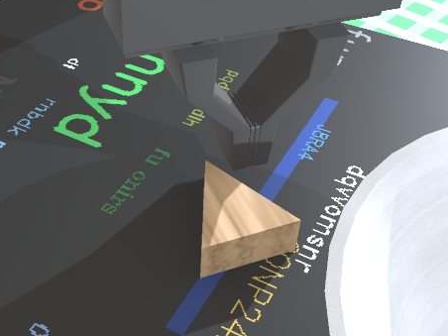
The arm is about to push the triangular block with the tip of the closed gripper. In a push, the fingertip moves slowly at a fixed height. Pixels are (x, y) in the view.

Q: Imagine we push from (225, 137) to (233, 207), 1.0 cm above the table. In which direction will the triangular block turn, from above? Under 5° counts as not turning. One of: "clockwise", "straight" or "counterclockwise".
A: counterclockwise
